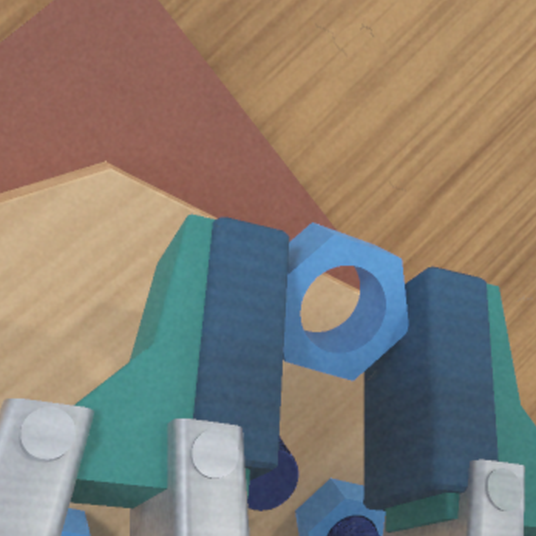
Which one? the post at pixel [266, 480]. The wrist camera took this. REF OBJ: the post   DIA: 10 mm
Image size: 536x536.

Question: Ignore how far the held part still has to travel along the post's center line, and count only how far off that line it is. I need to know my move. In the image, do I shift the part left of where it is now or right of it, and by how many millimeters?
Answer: Left of it, 6.1 mm
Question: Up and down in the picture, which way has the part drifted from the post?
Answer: Up
